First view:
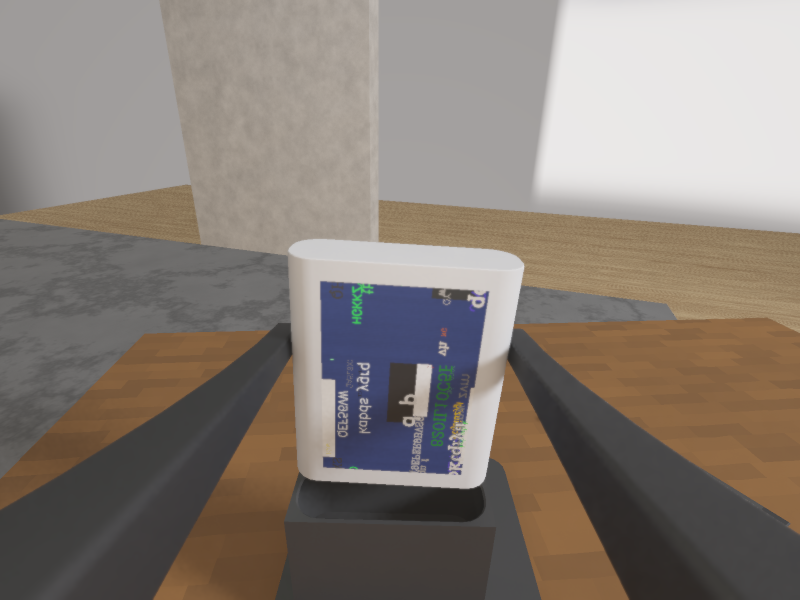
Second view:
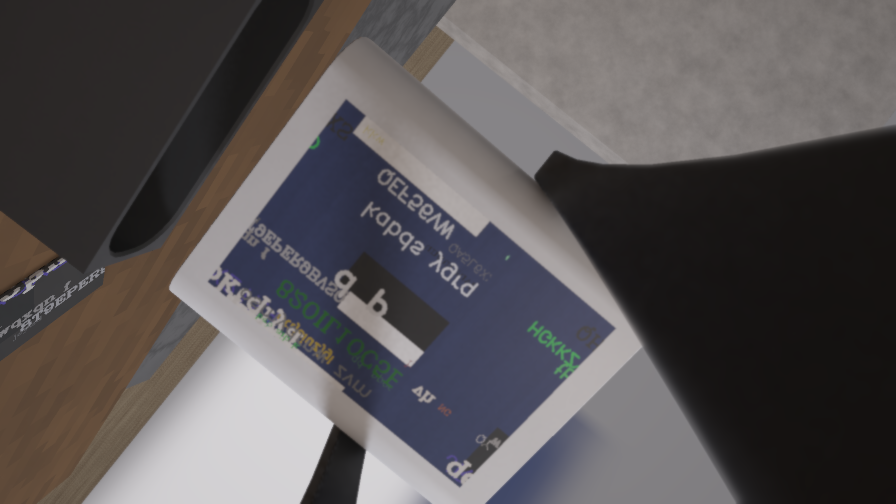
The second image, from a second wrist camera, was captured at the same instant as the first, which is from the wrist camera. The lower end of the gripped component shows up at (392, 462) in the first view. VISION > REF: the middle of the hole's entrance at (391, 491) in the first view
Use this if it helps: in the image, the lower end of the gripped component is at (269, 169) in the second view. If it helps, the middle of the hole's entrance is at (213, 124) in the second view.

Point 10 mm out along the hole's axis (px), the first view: (391, 467)
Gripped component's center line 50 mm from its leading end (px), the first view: (402, 307)
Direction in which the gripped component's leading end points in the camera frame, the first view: [-0.06, 0.92, 0.39]
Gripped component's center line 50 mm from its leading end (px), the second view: (493, 356)
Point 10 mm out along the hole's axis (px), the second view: (260, 161)
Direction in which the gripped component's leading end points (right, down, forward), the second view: [-0.76, -0.64, -0.05]
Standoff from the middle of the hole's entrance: 12 mm
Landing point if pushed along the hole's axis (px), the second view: (212, 125)
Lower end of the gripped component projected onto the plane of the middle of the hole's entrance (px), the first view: (391, 491)
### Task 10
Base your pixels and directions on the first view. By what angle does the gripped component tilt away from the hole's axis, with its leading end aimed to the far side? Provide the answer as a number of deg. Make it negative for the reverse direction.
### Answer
-1
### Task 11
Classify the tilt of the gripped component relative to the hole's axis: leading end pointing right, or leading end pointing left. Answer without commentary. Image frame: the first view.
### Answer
Left
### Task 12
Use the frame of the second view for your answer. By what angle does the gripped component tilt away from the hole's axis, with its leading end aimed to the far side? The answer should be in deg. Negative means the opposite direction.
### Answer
-1
